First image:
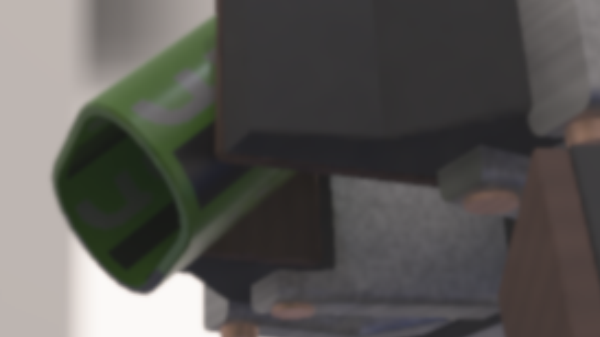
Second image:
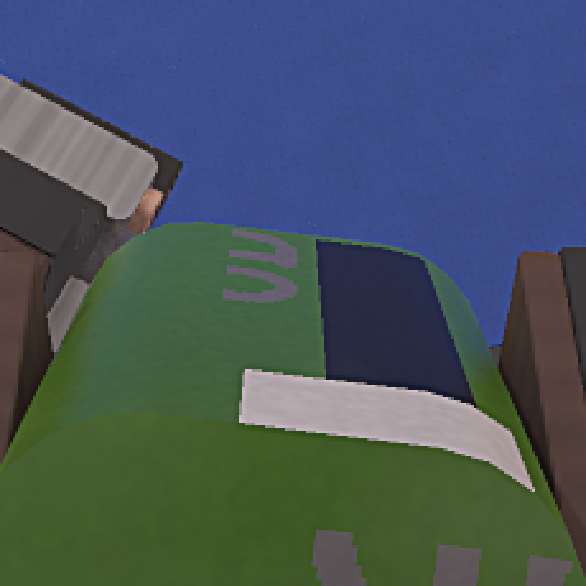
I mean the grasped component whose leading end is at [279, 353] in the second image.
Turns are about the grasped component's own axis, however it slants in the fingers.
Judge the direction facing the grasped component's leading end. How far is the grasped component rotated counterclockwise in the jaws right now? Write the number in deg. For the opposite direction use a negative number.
7
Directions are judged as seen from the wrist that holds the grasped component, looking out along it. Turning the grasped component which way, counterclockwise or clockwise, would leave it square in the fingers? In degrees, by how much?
Counterclockwise, 7°
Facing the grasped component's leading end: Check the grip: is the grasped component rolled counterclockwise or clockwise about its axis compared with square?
Counterclockwise
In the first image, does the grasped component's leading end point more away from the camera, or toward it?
Toward
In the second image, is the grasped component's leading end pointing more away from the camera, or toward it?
Away
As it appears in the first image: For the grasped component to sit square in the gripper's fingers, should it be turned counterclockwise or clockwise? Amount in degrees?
Clockwise, 7°
